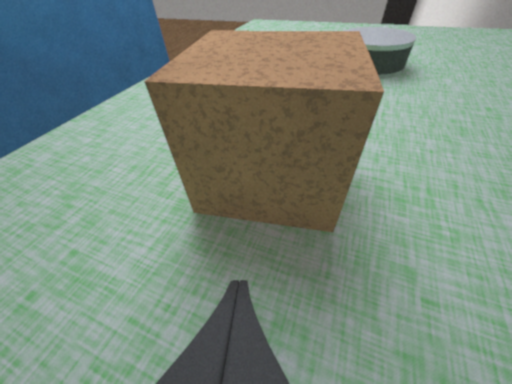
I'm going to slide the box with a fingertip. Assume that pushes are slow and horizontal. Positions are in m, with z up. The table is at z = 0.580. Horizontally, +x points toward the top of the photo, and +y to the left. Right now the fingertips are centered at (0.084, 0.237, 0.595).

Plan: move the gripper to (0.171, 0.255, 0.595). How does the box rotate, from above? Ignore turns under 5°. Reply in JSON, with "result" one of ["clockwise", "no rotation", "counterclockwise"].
{"result": "clockwise"}

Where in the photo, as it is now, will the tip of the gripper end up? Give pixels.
(219, 157)
